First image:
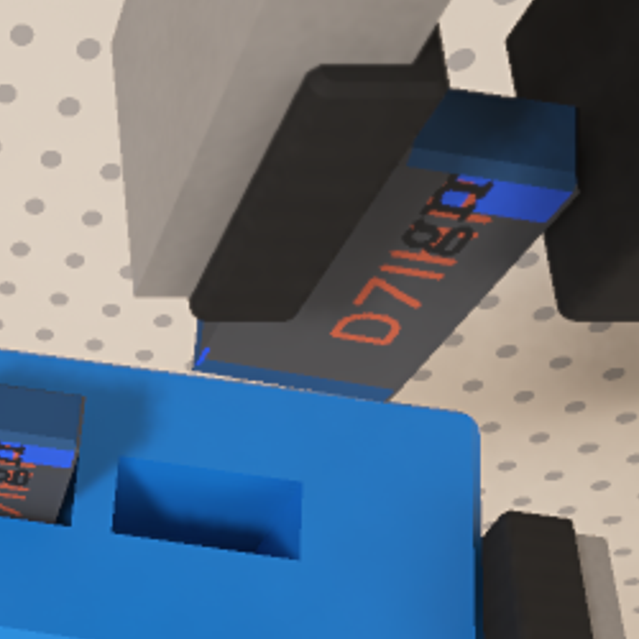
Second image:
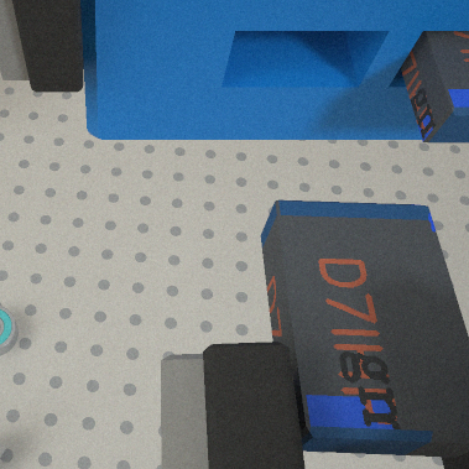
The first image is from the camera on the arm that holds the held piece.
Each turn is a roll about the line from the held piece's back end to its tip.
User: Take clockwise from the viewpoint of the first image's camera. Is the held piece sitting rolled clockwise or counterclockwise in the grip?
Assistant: clockwise
